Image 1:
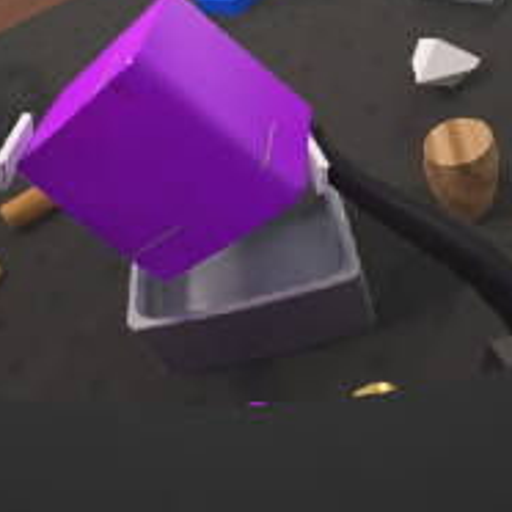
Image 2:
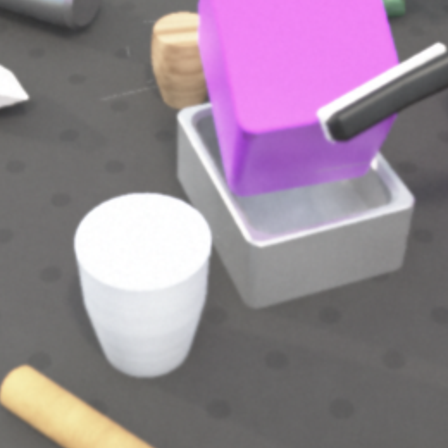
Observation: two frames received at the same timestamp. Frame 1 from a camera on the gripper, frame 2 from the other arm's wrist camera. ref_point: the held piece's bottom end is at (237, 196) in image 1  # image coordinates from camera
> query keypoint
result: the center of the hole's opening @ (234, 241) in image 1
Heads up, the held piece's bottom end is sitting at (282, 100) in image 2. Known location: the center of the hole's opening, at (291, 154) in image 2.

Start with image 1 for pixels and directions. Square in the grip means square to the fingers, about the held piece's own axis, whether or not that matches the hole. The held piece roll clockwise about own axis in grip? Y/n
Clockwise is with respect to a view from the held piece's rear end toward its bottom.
Yes
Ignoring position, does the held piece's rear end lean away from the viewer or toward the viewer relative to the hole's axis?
Away
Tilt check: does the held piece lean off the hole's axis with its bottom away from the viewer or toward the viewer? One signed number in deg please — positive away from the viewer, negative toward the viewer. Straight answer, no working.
-17.6
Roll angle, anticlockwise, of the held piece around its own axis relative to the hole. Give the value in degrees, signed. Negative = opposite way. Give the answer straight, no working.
-9.2
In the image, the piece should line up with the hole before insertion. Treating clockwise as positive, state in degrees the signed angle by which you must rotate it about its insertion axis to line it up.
-9.2°
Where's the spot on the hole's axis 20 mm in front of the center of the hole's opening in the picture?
(209, 189)
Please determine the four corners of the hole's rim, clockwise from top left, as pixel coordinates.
(146, 213), (316, 167), (342, 269), (140, 317)
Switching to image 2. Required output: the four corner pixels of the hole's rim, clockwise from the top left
(191, 114), (317, 87), (399, 197), (260, 233)
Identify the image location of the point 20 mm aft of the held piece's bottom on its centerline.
(290, 68)
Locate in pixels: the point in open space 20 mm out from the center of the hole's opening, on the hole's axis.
(296, 93)
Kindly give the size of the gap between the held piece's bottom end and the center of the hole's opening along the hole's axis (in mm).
14.3
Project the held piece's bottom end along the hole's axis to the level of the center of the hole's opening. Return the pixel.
(279, 142)
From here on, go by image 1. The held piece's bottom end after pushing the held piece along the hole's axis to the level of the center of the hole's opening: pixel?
(254, 232)
